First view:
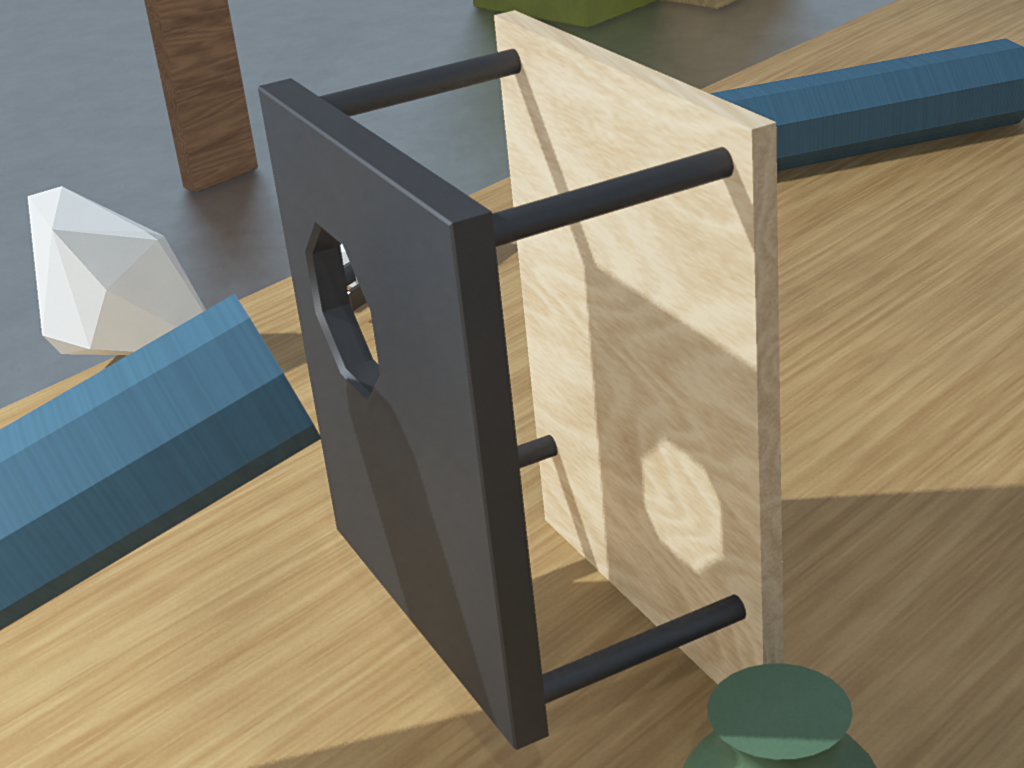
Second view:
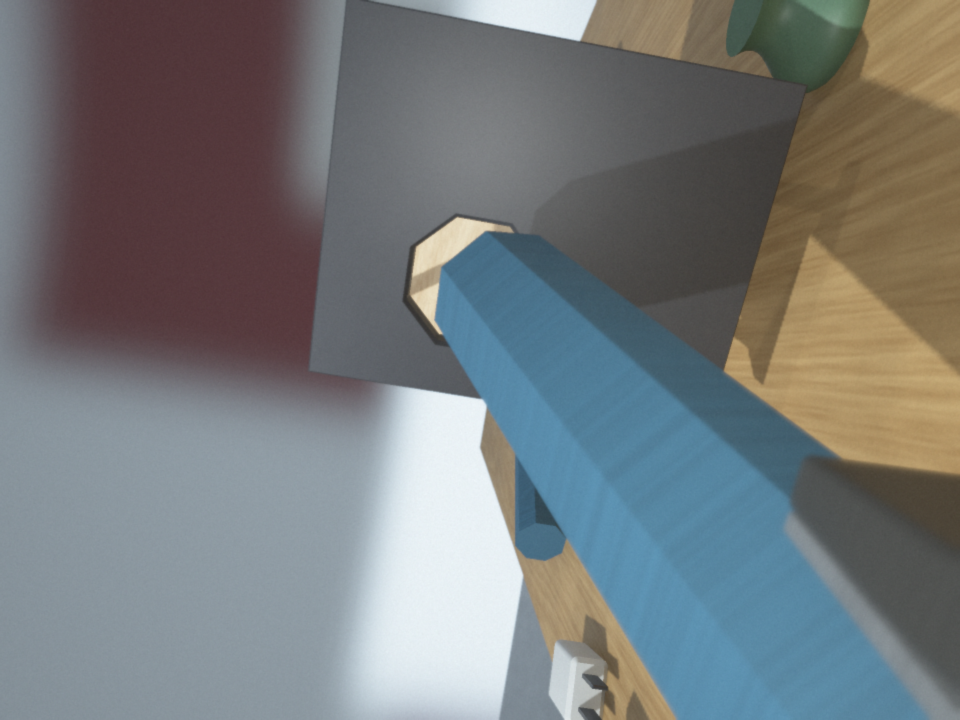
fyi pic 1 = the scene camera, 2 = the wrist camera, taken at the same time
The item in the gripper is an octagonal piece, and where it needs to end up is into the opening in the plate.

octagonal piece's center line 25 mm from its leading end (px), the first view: (156, 438)

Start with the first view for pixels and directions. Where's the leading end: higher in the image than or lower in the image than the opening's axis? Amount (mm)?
6.1 mm lower

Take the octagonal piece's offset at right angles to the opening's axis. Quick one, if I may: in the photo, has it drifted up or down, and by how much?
Down, 6.1 mm

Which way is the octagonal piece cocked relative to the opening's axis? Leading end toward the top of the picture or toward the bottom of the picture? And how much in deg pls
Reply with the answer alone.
13 deg up

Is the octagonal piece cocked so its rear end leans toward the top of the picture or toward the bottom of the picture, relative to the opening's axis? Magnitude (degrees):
13 deg down
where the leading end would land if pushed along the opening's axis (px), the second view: (500, 284)
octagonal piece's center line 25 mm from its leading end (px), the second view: (543, 343)
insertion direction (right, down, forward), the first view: [0.88, -0.30, 0.37]
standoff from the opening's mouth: 13.7 mm
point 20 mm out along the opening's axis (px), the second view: (471, 304)
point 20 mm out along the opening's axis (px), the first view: (237, 343)

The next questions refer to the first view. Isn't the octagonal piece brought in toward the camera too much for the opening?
No

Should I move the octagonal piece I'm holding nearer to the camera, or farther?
I should move it nearer.
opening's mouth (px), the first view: (341, 311)

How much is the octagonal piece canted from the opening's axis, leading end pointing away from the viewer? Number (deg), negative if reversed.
-13
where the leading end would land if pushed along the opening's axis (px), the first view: (349, 344)
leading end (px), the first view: (278, 366)
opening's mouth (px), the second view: (472, 285)
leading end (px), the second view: (501, 297)

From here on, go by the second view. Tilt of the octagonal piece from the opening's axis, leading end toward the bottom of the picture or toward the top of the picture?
up

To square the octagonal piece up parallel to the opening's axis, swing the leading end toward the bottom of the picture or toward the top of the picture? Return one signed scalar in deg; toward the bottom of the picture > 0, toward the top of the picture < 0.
+8
